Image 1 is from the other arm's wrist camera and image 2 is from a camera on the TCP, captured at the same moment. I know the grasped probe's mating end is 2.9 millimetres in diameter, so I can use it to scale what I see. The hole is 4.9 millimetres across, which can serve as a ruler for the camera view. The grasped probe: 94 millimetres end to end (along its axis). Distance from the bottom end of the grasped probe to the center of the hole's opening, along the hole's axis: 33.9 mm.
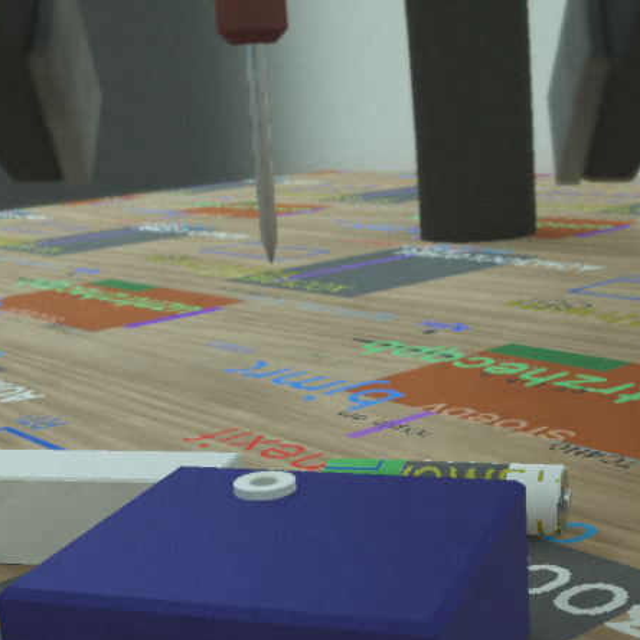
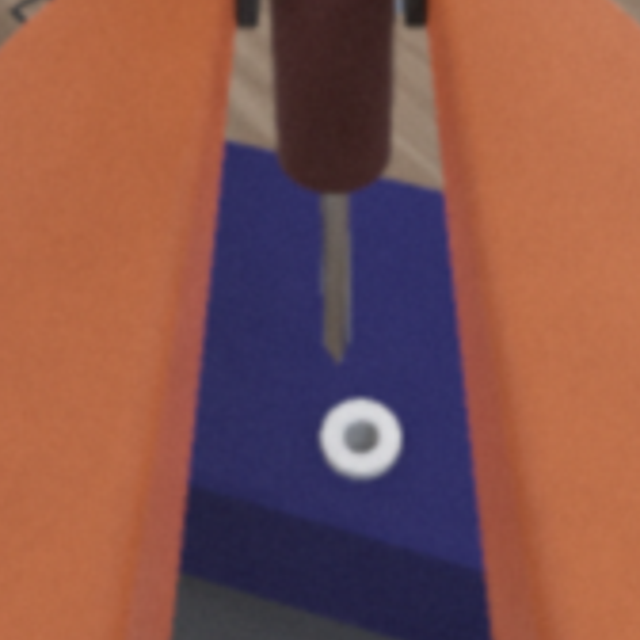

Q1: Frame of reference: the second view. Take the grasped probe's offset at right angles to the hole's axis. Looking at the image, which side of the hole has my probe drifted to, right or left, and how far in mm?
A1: Left, 2.9 mm

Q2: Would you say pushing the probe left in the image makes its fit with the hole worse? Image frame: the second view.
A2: Yes

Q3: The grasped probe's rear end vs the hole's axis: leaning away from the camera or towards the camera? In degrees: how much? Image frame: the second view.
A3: 0.3° away

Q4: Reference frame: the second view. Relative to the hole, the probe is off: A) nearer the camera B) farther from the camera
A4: A

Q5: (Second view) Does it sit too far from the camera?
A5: No.
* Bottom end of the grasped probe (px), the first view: (271, 263)
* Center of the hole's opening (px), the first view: (264, 480)
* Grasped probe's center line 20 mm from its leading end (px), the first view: (261, 138)
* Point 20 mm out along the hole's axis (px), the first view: (253, 361)
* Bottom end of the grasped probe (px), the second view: (337, 362)
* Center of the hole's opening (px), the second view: (361, 435)
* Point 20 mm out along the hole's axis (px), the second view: (362, 349)
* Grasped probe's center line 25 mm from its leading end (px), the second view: (335, 222)
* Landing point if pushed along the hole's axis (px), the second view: (337, 513)
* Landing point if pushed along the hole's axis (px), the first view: (288, 459)

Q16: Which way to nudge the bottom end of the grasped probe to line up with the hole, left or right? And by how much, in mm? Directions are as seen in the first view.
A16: 4.3 mm left
